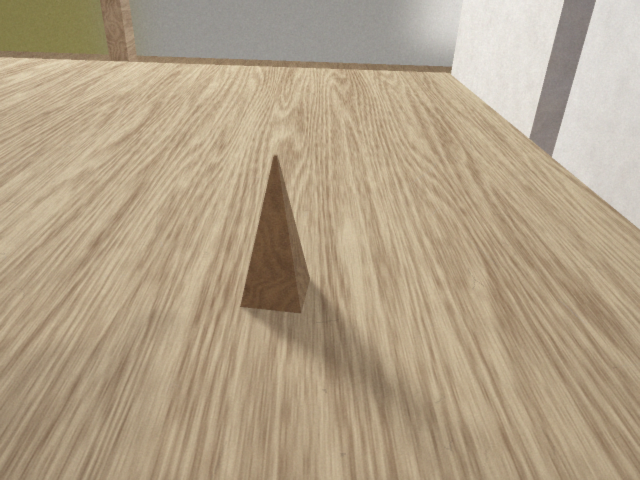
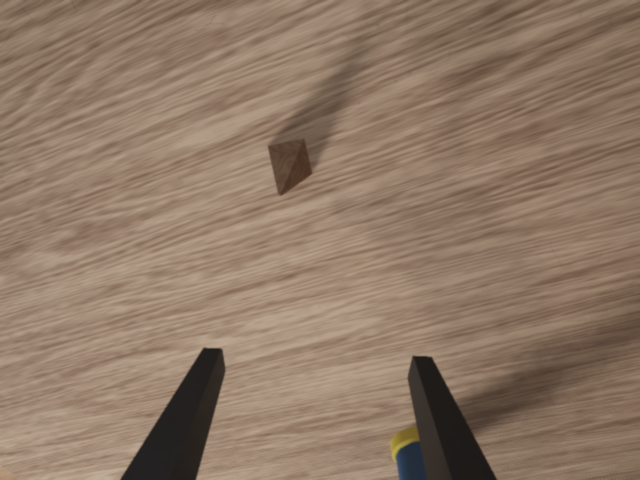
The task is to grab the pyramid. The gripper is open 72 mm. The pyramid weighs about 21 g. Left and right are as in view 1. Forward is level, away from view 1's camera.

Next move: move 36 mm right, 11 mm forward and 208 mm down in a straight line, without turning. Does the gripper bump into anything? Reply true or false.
true
